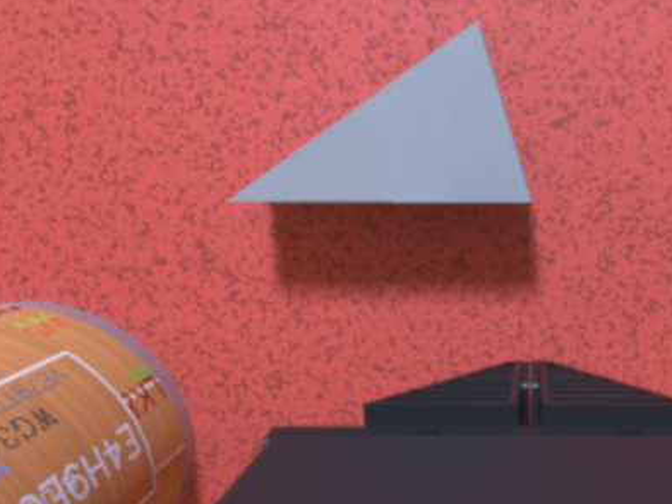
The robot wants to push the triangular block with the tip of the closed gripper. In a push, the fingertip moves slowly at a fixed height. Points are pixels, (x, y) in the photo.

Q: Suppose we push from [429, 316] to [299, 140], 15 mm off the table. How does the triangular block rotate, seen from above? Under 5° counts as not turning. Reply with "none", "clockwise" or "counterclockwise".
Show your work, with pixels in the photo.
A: In the photo, it goes mostly up.
The center of mass is at [419, 143].
The push's line passes left of the center of mass.
Pushing up, left of the center of mass, turns it clockwise.
Answer: clockwise
